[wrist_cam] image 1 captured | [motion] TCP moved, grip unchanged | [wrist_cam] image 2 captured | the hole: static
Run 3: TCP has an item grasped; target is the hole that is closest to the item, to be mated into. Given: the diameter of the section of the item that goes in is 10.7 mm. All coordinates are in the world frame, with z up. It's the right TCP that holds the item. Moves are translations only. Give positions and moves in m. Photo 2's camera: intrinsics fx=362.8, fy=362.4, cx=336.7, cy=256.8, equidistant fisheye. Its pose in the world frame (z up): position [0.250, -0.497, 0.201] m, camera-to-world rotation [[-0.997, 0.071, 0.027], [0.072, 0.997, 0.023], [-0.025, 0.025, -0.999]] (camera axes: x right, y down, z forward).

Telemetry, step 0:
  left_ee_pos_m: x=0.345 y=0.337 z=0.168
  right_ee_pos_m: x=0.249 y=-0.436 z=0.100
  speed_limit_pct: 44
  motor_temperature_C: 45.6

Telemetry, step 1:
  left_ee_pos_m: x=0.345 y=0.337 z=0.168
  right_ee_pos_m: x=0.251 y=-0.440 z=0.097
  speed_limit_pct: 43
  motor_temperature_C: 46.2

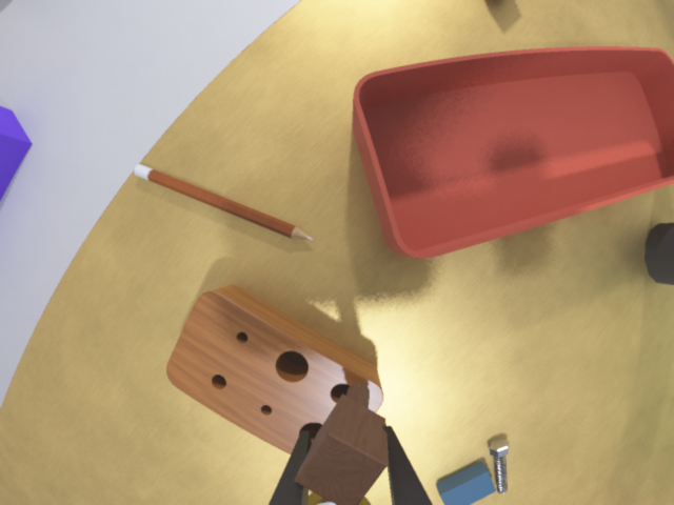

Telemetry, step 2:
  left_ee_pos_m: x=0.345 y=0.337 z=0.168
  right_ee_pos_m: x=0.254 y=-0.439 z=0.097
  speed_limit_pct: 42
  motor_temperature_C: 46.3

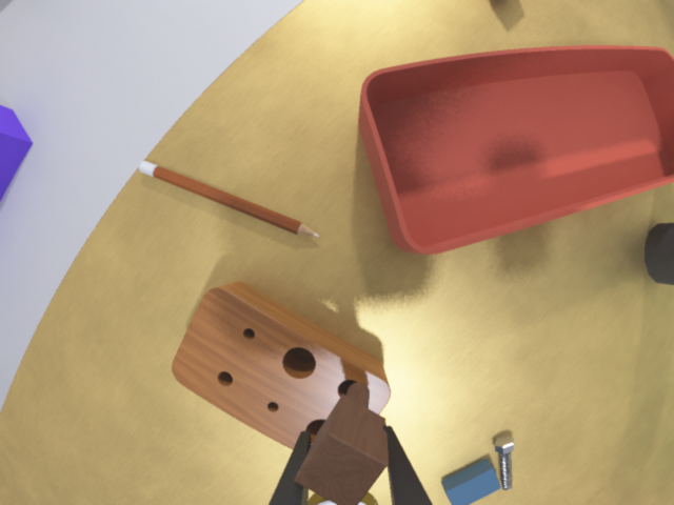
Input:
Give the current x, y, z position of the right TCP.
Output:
x=0.254 y=-0.439 z=0.097
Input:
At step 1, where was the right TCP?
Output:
x=0.251 y=-0.440 z=0.097
